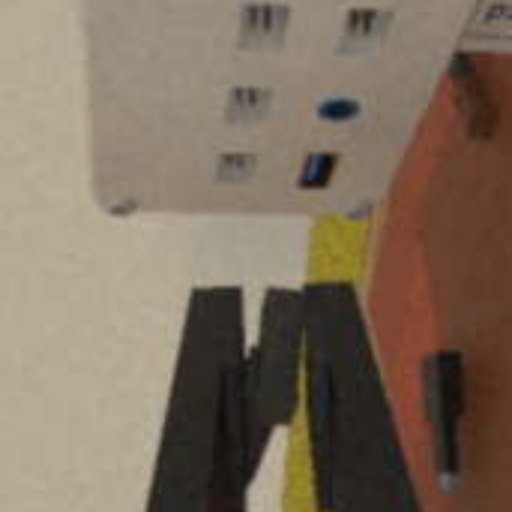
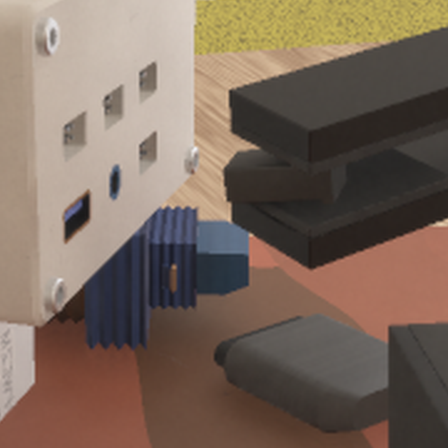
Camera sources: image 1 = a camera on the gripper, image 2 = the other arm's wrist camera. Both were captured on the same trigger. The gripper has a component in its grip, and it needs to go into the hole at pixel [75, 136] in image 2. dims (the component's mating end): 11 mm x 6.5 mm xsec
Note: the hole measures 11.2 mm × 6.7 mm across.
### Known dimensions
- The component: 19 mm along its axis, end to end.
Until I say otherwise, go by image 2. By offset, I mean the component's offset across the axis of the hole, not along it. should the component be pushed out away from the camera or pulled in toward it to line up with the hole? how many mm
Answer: pulled in toward the camera, 7.3 mm
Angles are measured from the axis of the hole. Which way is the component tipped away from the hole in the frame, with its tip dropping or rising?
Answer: dropping
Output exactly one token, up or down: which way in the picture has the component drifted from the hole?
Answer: down
